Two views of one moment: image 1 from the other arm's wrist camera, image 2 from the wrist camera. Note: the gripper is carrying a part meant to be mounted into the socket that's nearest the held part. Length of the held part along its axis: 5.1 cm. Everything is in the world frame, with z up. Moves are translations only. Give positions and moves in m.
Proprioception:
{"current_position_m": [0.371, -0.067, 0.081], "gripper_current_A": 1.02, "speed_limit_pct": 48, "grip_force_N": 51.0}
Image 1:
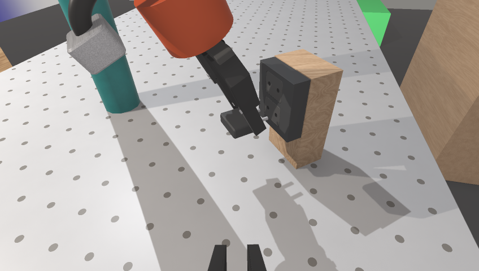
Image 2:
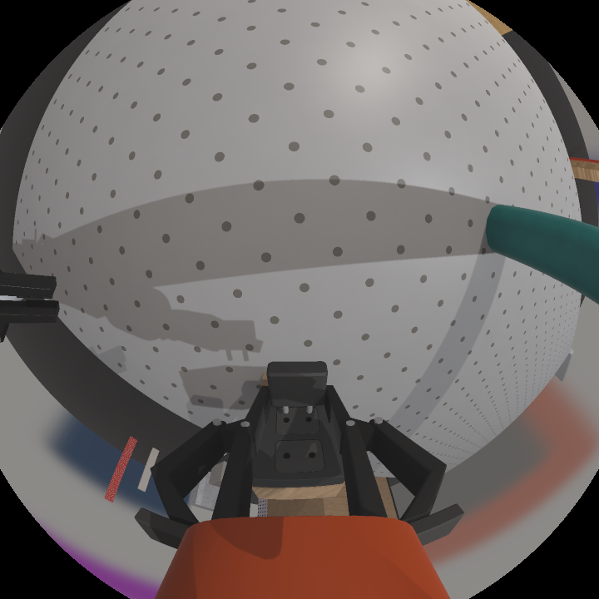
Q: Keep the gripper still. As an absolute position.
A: [0.371, -0.067, 0.081]
